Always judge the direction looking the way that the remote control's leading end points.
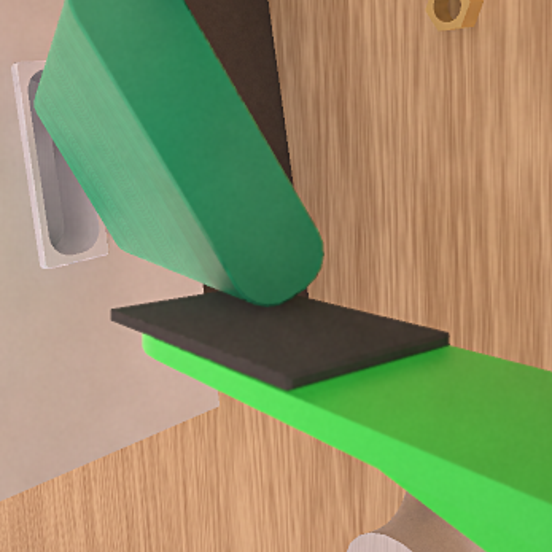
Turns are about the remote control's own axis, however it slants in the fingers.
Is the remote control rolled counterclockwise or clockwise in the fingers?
Counterclockwise
